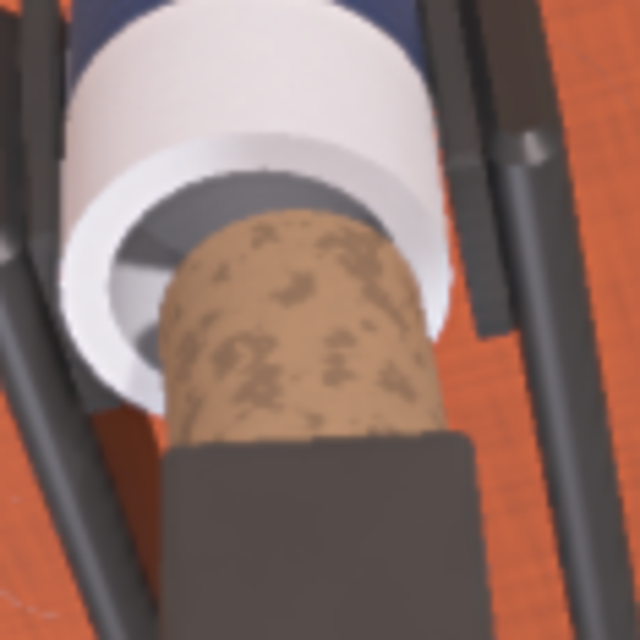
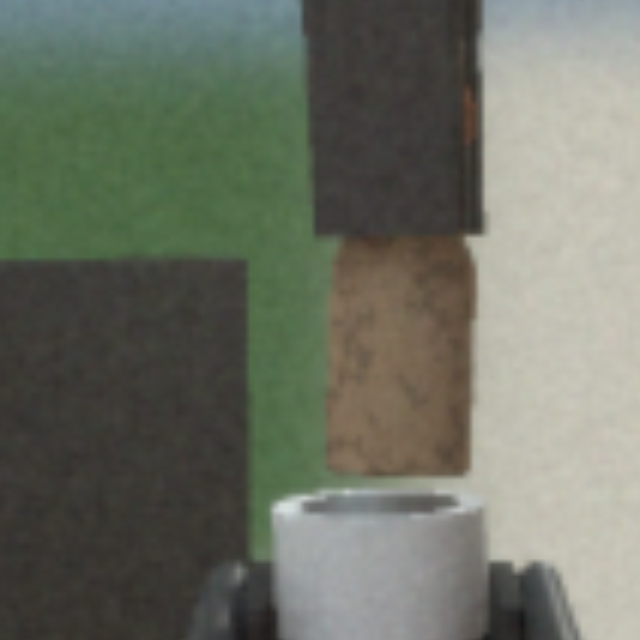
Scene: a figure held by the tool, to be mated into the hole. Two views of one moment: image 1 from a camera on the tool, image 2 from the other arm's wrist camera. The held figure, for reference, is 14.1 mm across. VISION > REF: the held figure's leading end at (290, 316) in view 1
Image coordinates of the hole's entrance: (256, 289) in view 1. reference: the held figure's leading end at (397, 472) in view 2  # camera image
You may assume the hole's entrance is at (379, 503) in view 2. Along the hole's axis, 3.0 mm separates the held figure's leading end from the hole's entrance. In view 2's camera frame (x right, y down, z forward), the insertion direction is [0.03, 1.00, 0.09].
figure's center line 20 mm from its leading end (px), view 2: (404, 265)
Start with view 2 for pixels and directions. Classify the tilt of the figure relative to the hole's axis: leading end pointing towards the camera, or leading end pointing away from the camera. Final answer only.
towards
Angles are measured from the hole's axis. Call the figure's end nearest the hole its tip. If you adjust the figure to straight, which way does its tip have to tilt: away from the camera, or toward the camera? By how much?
Away from the camera, 3.2 degrees
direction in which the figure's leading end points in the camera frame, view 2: [-0.03, 1.00, 0.04]
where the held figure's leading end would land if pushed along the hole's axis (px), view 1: (288, 279)
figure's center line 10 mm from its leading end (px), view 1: (307, 436)
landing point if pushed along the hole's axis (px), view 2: (398, 502)
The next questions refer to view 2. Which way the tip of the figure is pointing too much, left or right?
It points too much to the left.
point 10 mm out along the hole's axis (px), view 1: (261, 416)
